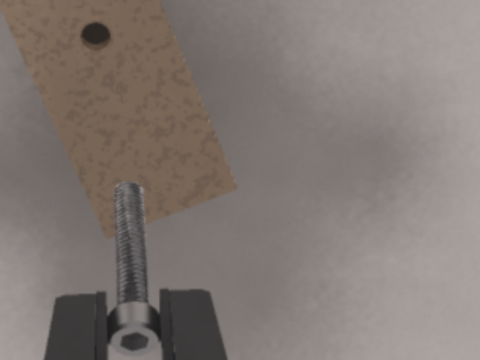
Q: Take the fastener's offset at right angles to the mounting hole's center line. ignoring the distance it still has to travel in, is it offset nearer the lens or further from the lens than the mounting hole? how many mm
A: further from the lens, 7 mm
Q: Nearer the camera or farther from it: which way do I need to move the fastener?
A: Nearer the camera.
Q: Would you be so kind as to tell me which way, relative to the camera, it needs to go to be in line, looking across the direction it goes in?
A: Toward the camera
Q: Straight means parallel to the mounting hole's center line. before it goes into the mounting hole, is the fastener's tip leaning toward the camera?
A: yes
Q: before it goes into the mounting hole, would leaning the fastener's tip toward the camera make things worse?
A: yes
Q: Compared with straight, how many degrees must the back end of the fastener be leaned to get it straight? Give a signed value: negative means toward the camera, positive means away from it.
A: -18°
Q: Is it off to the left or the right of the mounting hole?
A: right
